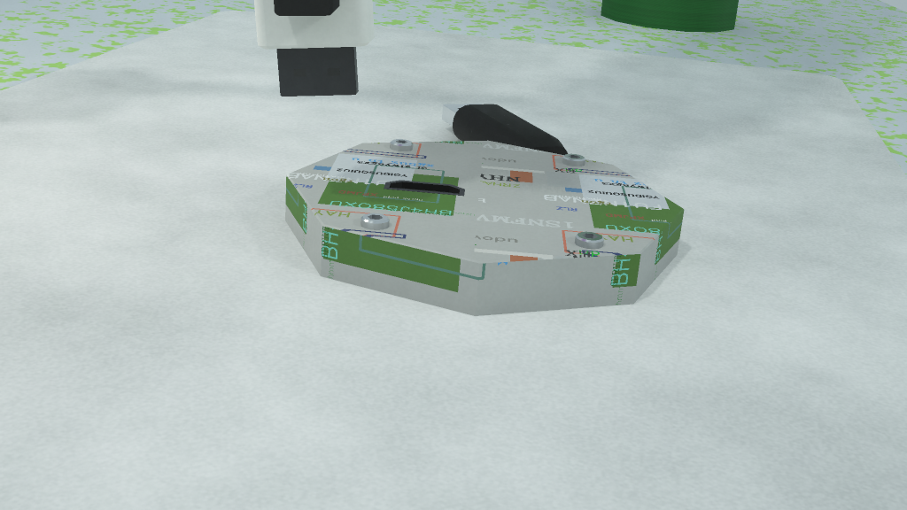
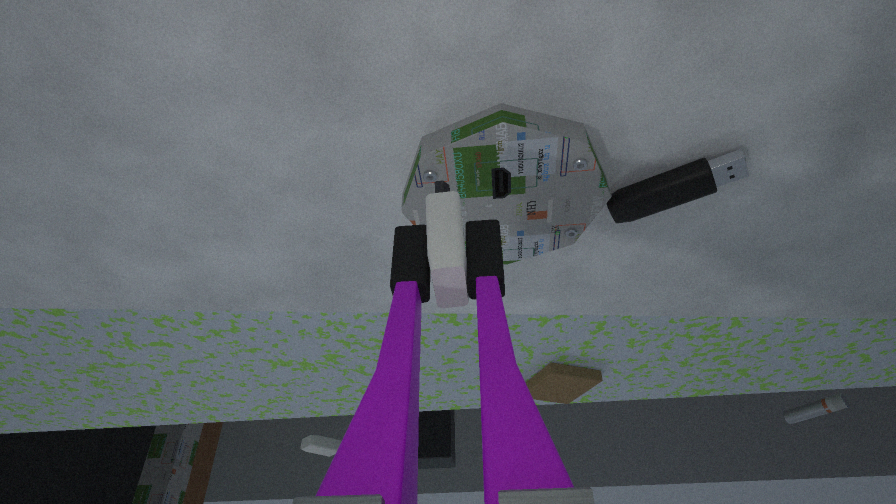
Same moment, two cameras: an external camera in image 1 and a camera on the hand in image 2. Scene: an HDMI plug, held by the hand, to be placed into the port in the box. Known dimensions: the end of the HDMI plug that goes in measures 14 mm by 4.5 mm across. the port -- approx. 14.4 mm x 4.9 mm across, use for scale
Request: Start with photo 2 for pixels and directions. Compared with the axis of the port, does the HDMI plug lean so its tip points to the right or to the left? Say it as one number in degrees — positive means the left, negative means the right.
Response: +2.9

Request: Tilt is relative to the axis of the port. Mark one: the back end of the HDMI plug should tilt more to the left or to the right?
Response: left

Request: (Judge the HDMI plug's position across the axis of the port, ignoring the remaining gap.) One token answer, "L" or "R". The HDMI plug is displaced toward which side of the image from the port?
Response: L

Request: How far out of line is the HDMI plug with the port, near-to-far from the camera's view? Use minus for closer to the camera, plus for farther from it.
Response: -18.9 mm

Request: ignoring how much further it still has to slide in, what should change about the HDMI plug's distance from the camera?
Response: make it farther

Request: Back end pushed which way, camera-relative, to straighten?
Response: Away from the camera.

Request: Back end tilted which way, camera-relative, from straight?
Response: Toward the camera.
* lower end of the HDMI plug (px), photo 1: (320, 93)
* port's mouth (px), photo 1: (425, 187)
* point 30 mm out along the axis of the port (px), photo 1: (435, 42)
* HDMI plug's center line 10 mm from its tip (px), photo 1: (316, 39)
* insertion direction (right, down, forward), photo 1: [-0.08, 0.93, 0.35]
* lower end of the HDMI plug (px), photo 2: (443, 196)
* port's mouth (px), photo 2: (501, 183)
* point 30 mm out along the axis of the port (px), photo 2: (507, 247)
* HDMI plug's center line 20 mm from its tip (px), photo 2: (447, 240)
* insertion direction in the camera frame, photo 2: [-0.01, -0.80, 0.60]
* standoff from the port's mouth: 2.23 cm
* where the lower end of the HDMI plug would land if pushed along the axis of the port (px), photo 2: (443, 149)
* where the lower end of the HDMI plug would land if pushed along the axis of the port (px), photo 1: (316, 209)

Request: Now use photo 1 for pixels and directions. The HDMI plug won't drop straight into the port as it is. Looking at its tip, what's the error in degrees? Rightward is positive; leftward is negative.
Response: +6.0°

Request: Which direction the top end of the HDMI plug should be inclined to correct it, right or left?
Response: It should be inclined to the right.
